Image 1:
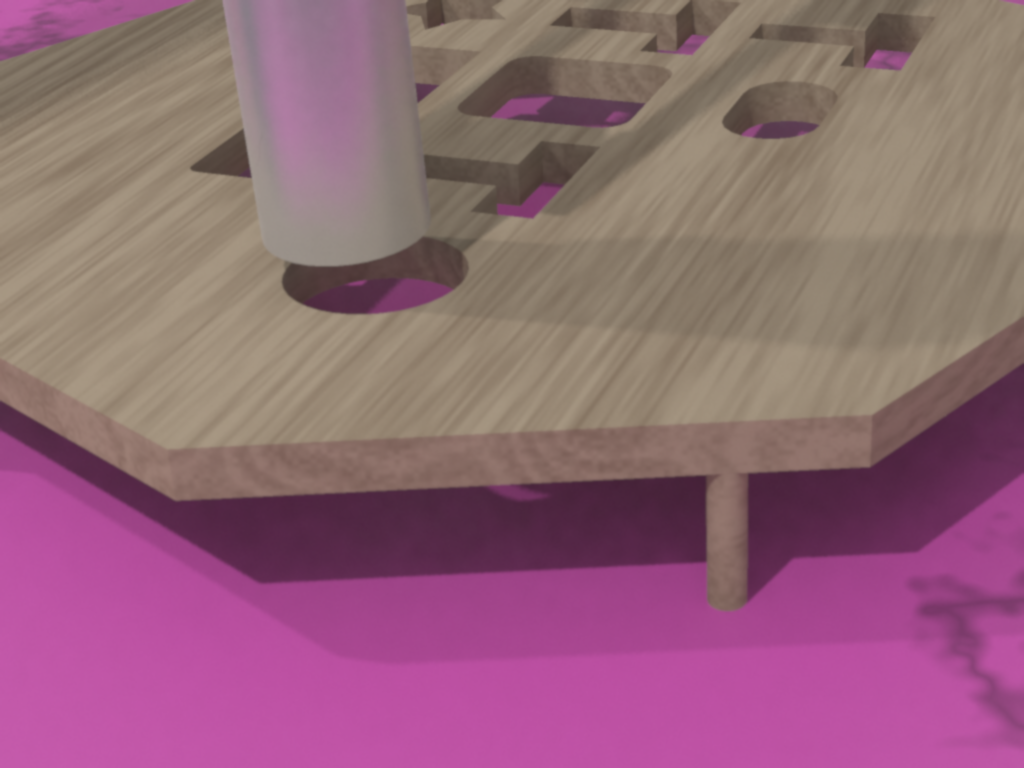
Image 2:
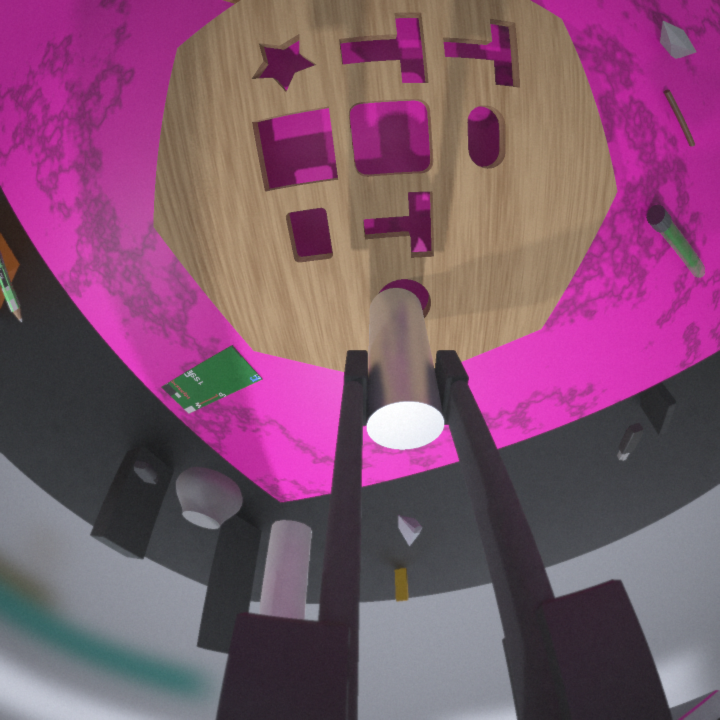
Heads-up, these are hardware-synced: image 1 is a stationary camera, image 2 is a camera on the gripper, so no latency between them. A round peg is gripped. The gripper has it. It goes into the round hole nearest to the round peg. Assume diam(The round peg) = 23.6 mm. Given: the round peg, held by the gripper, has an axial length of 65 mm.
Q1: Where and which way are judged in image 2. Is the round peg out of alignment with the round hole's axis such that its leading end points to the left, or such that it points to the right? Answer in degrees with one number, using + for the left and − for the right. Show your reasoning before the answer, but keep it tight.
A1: Leading end at (395, 310)
50 mm back along its center line: (402, 391)
If it were straight, that would be at (405, 387)
The difference has a component of 3.1 px to the left
At about 3.0 px/mm, that's 3.1 / 3.0 = 1.0 mm
Its back end leans asin(1.0 / 50) = 1° that way, so its leading end points to the right
=> -1
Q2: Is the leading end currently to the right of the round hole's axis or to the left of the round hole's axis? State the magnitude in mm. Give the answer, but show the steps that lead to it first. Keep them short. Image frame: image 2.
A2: Leading end at (395, 310), round hole at (403, 304)
Gap along the axis ≈ 6.2 mm
Pushed straight in, it lands at (394, 304)
Its miss has a component of 8.6 px to the left
Scale that way ≈ 2.14 px/mm
Offset = 8.6 / 2.14 = 4.0 mm
=> Left, 4.0 mm
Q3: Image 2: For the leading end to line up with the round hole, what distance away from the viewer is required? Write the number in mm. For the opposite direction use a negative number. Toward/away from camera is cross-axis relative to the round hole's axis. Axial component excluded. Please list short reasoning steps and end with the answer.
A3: Image 2: leading end at (395, 310), round hole at (403, 304)
Image 1: leading end at (346, 227), round hole at (375, 272)
Let g be the gap along the axis, d the offset away from image 2's camera, and s the offset to the right in image 2
s ≈ -4.0 mm
In image 2 it looks 2.3 mm out along the axis: 0.49 g + 0.87 d + 0.02 s = 2.3
In image 1 it looks 6.6 mm out along the axis: 0.91 g - 0.39 d - 0.17 s = 6.6
Solving: g = 6.2 mm, d = -0.7 mm
=> 0.7
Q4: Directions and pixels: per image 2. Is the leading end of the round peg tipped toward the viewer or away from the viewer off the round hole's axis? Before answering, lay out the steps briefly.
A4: If it were straight, the round peg would be seen about 30° from end-on
It's seen about 32° from end-on
Its back end leans 32 - 30 = 2° away from the viewer, so its leading end points toward the viewer
=> Toward
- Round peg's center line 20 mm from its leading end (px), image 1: (327, 92)
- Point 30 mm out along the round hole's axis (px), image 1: (355, 67)
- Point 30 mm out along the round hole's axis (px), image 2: (409, 341)
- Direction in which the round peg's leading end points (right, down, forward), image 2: [0.01, -0.66, 0.76]
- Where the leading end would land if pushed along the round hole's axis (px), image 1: (350, 267)
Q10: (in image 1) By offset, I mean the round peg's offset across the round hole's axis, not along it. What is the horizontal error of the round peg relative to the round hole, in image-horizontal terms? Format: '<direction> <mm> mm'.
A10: left 3.4 mm
